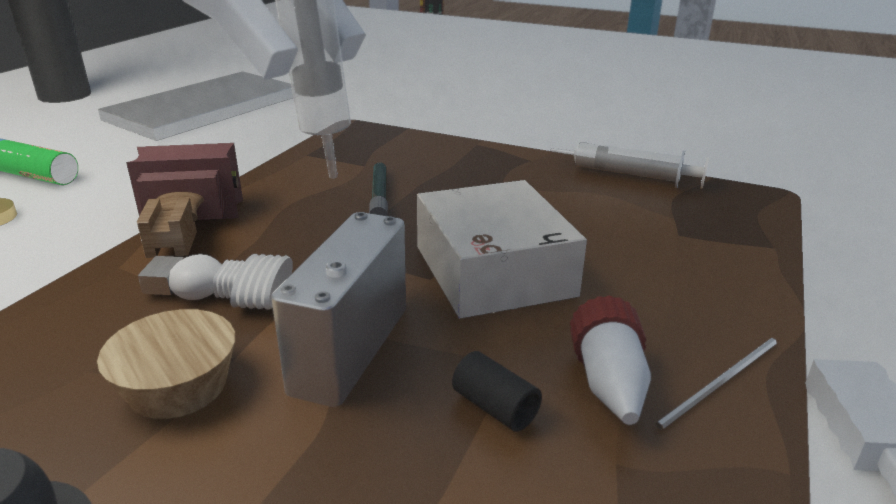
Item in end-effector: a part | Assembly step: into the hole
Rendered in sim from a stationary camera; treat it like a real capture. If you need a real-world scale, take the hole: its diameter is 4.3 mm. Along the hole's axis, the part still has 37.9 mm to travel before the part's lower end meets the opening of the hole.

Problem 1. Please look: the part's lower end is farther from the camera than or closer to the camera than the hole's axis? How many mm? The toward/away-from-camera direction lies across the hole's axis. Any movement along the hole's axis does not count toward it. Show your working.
Lower end at (333, 176), hole at (336, 265)
Gap along the axis ≈ 37.9 mm
Pushed straight in, it lands at (341, 271)
Its miss has a component of 7.2 px closer to the camera
Scale that way ≈ 1.38 px/mm
Offset = 7.2 / 1.38 = 5.2 mm
So: Closer, 5.2 mm

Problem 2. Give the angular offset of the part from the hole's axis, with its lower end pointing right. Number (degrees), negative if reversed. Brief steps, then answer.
Lower end at (333, 176)
50 mm back along its center line: (309, 27)
If it were straight, that would be at (321, 24)
The difference has a component of 12.3 px left
At about 3.37 px/mm, that's 12.3 / 3.37 = 3.6 mm
Its back end leans asin(3.6 / 50) = 4° that way, so its lower end points right
So: 4

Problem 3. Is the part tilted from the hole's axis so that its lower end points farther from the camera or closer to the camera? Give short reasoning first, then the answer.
Lower end at (333, 176)
50 mm back along its center line: (309, 27)
If it were straight, that would be at (321, 24)
The difference has a component of 2.2 px closer to the camera
At about 0.69 px/mm, that's 2.2 / 0.69 = 3.2 mm
Its back end leans asin(3.2 / 50) = 4° that way, so its lower end points farther from the camera
So: Farther
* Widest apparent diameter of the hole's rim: 12 px
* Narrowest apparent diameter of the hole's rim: 6 px
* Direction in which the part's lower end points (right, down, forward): [0.05, 0.83, 0.56]
